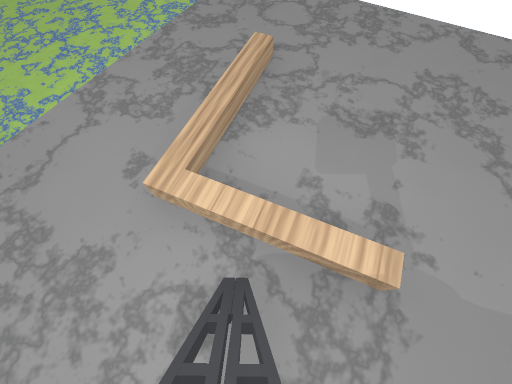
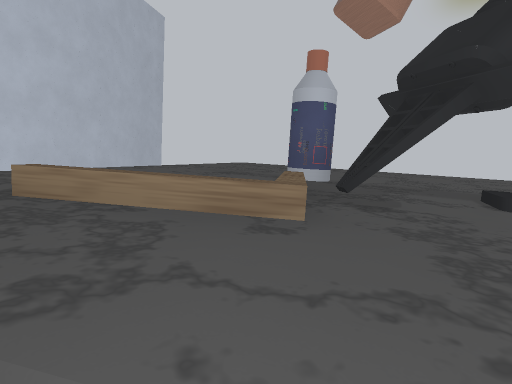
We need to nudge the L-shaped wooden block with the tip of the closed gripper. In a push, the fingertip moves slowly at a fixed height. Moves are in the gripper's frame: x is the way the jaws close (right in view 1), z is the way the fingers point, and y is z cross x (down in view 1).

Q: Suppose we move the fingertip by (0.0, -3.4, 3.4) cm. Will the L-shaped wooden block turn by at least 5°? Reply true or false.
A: false
